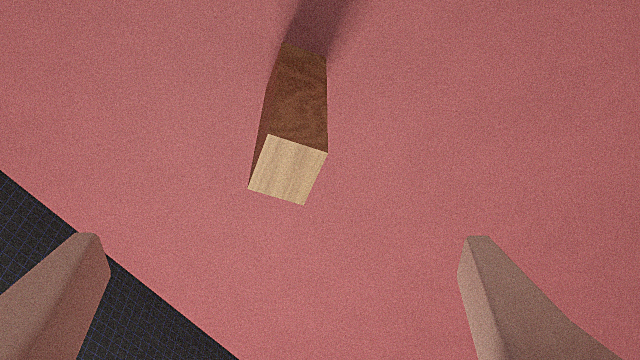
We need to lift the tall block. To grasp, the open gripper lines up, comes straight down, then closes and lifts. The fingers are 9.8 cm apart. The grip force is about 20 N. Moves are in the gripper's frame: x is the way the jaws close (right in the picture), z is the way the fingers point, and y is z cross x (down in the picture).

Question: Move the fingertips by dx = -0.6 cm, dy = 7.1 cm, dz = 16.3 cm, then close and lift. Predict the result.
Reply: It's held firmly, and lifts cleanly.

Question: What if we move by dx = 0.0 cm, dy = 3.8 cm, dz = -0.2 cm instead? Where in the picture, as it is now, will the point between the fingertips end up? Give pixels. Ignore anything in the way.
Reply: (286, 347)

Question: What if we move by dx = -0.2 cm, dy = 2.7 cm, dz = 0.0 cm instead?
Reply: (280, 318)

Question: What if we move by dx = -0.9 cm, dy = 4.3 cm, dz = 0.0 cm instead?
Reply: (260, 350)
